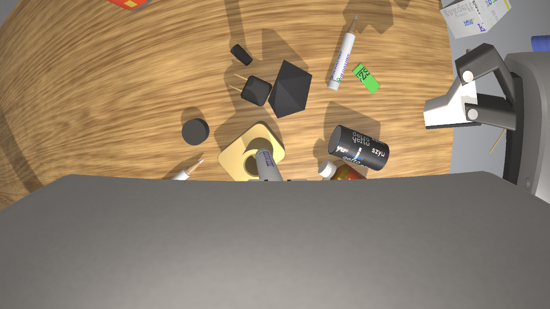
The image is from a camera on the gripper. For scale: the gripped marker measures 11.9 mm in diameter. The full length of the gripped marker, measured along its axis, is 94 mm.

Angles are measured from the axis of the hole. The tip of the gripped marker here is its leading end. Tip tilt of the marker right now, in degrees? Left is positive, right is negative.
+7.9°
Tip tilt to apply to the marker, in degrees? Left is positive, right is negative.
-7.9°
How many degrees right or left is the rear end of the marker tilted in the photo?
7.9° right.
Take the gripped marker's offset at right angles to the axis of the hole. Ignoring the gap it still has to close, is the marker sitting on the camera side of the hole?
Yes
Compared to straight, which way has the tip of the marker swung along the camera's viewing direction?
Away from the camera
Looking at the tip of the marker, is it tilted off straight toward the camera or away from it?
Away
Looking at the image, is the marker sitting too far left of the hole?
No
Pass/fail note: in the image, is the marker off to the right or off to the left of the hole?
Off to the right
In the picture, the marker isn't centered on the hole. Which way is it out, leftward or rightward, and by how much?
Rightward, 4 mm
